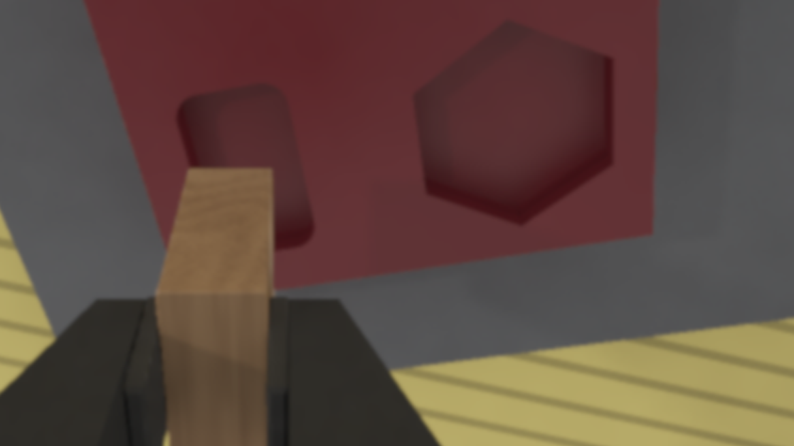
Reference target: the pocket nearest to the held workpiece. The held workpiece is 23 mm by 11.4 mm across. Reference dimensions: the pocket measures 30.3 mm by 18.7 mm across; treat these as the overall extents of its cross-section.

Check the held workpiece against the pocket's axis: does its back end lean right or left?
Right

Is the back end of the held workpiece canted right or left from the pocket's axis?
Right

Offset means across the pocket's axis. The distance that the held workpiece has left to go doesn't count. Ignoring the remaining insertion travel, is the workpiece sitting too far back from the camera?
No.

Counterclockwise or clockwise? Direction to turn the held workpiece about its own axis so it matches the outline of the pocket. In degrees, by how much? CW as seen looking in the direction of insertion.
Counterclockwise, 12 degrees

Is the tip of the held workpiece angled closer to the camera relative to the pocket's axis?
No

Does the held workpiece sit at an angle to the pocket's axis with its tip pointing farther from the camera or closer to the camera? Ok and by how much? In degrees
Farther, 5 degrees
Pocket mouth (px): (247, 175)
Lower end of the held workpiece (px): (233, 245)
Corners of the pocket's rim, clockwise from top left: (169, 99), (282, 78), (319, 244), (217, 260)
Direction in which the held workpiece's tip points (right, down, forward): [0.00, -0.53, 0.85]
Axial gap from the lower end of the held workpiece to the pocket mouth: 28.9 mm
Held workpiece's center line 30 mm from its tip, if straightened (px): (203, 375)
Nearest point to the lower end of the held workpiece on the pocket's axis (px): (228, 262)
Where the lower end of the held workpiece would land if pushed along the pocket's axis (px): (252, 159)
